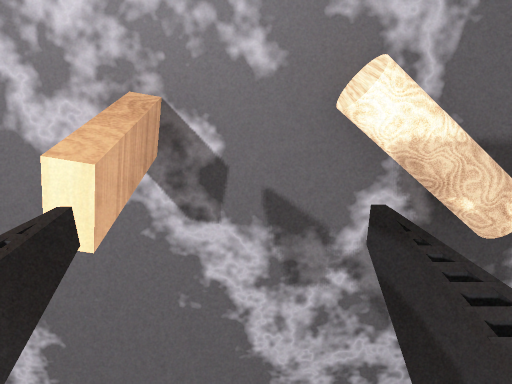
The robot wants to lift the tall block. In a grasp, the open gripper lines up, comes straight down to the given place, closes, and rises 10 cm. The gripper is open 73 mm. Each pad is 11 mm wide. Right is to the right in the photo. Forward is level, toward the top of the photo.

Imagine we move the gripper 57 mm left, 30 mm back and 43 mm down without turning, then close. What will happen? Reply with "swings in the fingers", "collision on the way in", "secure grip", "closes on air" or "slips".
secure grip
